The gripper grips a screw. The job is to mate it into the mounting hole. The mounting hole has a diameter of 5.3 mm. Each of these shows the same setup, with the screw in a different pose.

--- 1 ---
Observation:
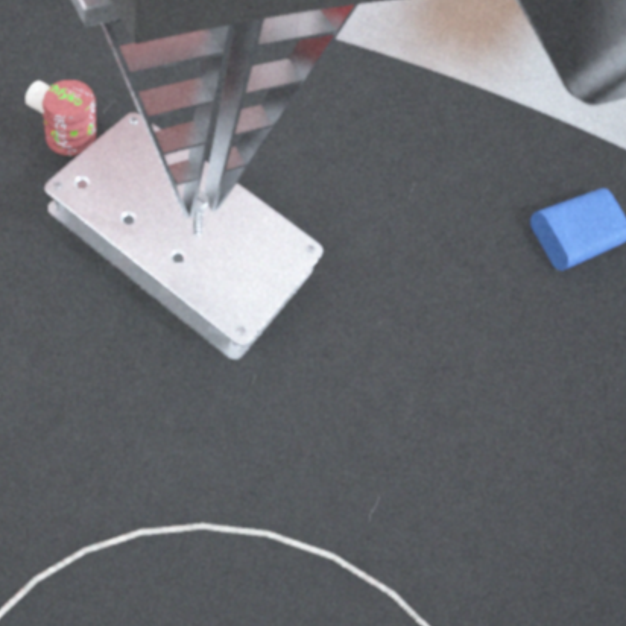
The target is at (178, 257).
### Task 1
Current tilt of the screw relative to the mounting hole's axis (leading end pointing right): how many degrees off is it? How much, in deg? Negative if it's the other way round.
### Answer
5
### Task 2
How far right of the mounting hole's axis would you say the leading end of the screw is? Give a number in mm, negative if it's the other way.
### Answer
6
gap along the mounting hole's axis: 22 mm

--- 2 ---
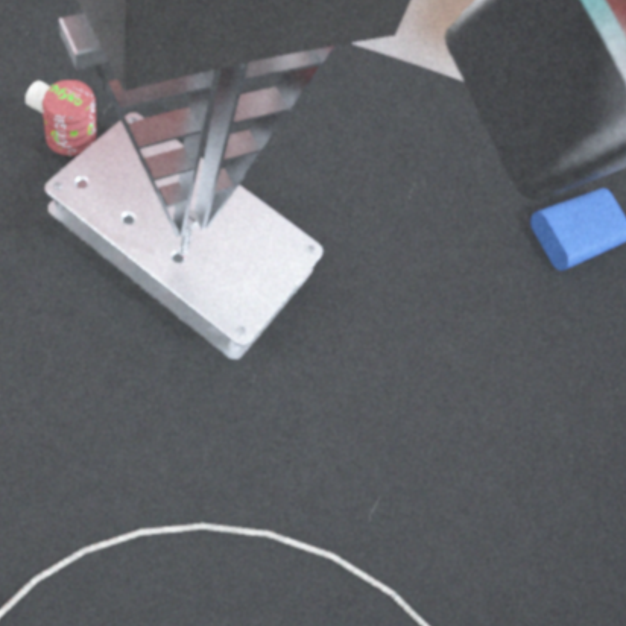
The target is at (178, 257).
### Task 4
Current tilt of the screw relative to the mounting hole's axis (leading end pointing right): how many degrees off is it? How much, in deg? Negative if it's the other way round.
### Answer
1
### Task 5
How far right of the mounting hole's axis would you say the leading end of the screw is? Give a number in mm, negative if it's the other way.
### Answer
2
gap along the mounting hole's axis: 11 mm

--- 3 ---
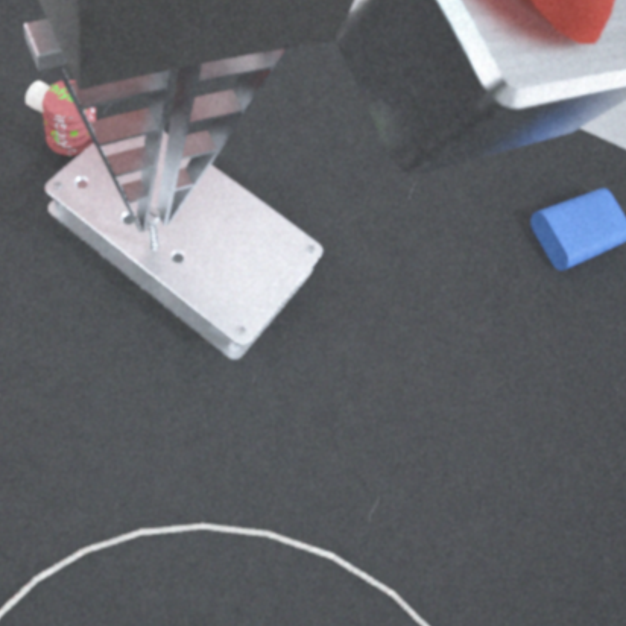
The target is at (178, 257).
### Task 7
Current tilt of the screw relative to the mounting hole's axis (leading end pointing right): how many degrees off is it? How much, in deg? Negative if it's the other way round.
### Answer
5
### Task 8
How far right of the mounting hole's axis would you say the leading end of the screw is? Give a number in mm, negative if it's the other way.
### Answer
-11
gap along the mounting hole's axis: 0 mm

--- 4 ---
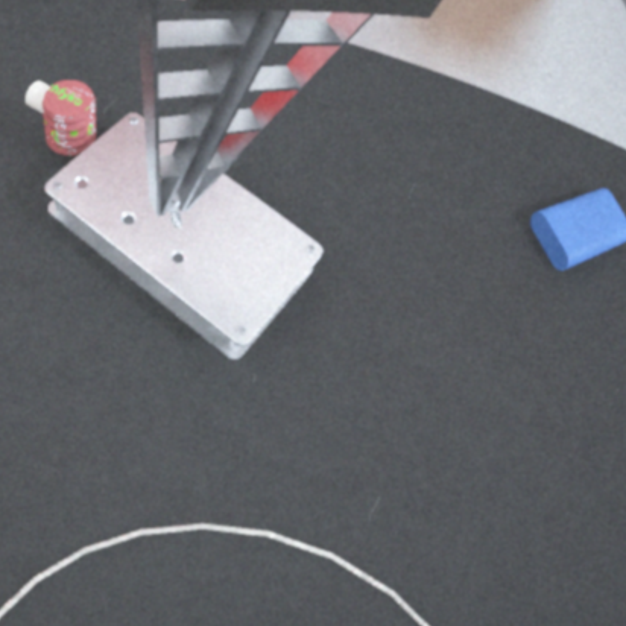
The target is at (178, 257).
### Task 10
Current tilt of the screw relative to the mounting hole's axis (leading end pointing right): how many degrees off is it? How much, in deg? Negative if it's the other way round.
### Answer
9
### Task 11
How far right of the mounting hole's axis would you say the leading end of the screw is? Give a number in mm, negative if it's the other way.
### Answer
-3
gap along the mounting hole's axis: 24 mm

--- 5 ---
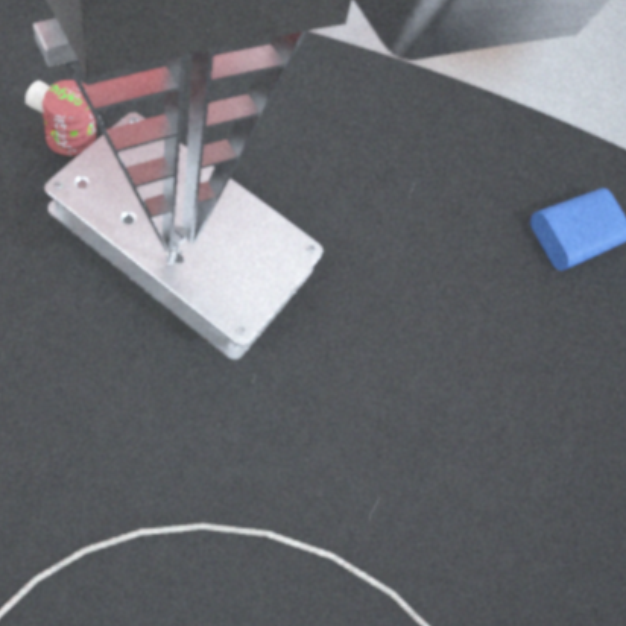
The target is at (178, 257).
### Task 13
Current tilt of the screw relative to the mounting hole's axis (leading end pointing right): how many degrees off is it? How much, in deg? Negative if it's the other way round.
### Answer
-3
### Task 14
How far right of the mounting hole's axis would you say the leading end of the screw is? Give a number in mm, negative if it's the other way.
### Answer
-4
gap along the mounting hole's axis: 1 mm

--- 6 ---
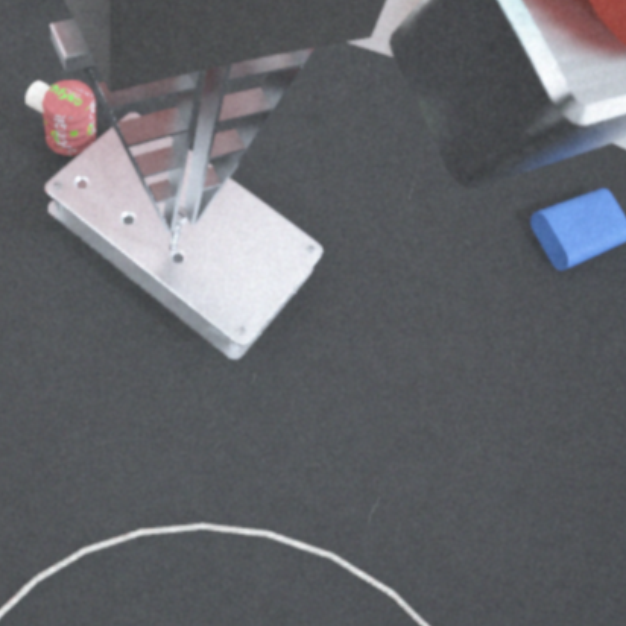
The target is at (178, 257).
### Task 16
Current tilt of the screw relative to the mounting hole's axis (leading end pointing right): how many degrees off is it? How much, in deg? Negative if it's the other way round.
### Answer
0
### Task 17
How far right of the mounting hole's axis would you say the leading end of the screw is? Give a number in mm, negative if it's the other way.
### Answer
-3
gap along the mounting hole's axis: 4 mm

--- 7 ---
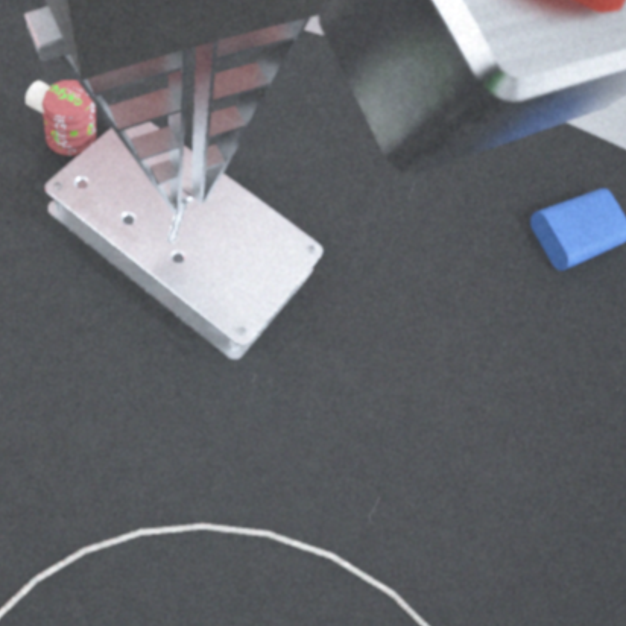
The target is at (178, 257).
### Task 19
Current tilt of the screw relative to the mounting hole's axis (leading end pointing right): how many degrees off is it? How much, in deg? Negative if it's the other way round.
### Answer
-5
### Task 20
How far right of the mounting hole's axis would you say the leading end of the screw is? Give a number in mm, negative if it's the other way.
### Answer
-5
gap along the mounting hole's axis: 13 mm

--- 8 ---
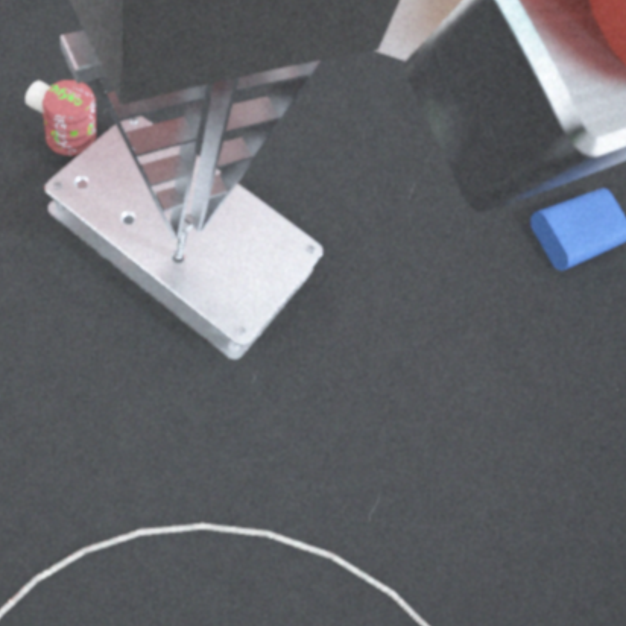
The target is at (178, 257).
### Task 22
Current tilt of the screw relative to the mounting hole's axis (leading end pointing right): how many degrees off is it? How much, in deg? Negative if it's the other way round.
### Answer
0
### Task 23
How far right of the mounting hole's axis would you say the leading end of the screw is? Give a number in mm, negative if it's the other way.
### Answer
0
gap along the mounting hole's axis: 2 mm
